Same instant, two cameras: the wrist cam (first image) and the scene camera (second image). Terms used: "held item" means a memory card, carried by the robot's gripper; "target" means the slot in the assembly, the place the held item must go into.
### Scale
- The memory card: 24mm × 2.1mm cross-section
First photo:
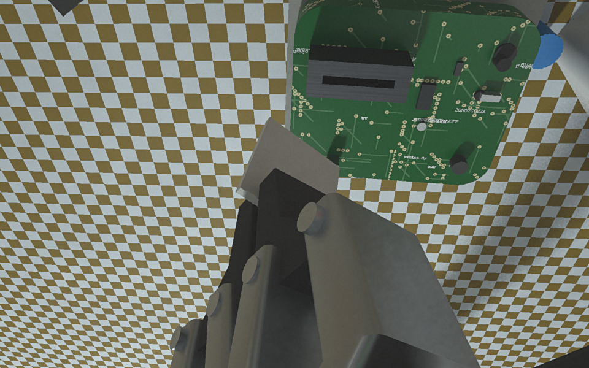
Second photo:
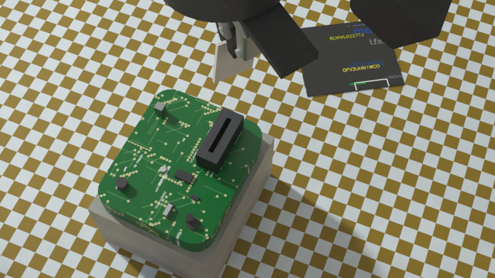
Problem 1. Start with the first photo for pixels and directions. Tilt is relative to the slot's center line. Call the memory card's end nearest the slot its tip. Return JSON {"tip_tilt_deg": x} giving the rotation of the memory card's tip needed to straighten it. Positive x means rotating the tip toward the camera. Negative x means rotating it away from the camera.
{"tip_tilt_deg": 4}

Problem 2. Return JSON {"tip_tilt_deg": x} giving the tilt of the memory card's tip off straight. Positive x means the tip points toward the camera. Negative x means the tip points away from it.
{"tip_tilt_deg": -4}

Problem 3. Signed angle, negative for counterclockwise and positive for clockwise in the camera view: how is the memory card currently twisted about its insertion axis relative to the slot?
34°

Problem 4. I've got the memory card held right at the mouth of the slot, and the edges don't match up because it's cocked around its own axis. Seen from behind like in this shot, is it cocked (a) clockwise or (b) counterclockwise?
a

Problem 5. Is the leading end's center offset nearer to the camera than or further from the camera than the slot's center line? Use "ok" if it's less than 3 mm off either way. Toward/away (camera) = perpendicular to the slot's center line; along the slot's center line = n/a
ok

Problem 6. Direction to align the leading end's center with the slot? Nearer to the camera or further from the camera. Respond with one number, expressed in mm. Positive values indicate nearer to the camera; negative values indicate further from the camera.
-2.2

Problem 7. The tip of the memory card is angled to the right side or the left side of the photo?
It is angled to the right side.
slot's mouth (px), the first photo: (358, 82)
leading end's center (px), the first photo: (303, 144)
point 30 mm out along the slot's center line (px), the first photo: (363, 128)
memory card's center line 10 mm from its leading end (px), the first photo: (298, 164)
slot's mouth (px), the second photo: (220, 135)
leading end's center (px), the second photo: (232, 74)
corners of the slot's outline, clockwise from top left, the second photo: (227, 117), (231, 119), (212, 153), (207, 151)
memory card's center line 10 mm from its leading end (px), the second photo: (234, 63)
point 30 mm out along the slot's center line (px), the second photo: (218, 109)
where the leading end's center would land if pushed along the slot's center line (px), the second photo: (233, 112)
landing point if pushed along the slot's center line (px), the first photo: (309, 78)

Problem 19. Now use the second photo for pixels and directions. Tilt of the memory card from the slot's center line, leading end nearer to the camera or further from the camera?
nearer

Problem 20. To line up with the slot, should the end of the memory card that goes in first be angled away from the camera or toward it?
away
